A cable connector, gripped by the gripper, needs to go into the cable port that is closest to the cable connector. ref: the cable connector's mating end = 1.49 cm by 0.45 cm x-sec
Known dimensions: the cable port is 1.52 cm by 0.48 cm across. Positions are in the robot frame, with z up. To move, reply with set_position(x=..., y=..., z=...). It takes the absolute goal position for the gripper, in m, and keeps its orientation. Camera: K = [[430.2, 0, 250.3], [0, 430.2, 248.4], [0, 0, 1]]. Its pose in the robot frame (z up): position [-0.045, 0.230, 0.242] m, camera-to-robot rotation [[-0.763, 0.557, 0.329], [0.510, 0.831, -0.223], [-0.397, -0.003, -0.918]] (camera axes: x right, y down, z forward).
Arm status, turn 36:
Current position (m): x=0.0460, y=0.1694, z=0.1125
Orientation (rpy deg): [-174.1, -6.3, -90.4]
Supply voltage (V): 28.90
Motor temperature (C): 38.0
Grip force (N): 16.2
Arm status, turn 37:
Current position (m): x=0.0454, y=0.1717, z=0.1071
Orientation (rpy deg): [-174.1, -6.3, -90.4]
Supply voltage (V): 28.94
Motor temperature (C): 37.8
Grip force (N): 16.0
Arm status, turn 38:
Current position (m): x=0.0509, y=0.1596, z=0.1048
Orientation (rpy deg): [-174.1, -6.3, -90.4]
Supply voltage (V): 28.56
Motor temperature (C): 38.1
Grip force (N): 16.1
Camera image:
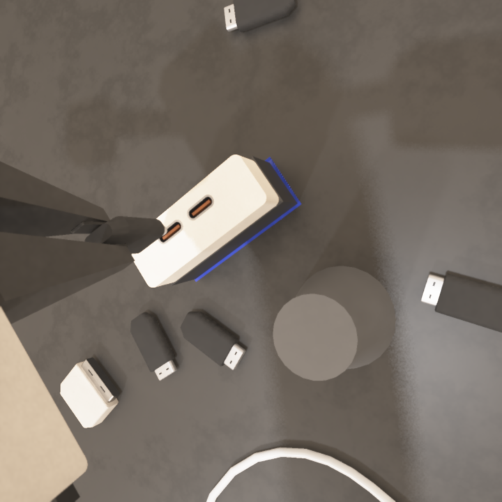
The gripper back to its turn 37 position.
set_position(x=0.0454, y=0.1717, z=0.1071)

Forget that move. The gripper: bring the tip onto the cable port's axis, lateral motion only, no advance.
set_position(x=0.0537, y=0.1560, z=0.1051)
